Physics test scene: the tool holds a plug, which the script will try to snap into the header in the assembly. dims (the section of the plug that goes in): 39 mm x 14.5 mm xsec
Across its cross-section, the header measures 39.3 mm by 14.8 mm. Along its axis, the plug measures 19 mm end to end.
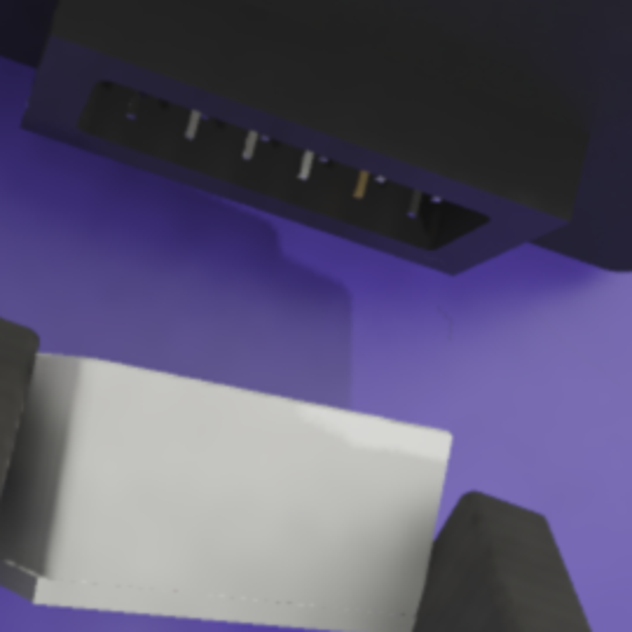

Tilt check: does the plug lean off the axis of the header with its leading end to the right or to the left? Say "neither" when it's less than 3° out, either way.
Left
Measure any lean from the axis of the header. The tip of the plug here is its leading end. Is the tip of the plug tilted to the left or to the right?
The tip is tilted to the left.
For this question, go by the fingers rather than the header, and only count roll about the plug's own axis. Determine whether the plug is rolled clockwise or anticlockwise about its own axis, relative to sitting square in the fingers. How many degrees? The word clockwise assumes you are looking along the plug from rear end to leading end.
Clockwise, 19.8°
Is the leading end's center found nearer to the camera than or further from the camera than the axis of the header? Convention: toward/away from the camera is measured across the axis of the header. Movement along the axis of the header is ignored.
Nearer
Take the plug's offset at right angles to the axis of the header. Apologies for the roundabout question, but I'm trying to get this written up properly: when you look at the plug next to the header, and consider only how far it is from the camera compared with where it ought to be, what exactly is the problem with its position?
It's too close to the camera
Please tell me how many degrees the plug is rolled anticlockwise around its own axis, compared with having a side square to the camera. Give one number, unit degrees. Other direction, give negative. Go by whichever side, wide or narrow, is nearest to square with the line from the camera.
-32.2
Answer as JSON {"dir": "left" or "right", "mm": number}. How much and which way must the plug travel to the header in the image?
{"dir": "left", "mm": 1.9}
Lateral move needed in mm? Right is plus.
-1.9 mm
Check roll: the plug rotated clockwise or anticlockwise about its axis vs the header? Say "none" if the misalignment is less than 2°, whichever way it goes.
Clockwise
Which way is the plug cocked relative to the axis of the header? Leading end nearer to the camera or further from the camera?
Nearer
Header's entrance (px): [280, 172]
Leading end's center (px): [244, 393]
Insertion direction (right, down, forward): [0.25, -0.96, 0.14]
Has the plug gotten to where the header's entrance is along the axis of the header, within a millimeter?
No
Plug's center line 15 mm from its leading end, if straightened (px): [203, 554]
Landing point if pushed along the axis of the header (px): [304, 161]
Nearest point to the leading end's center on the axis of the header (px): [222, 396]
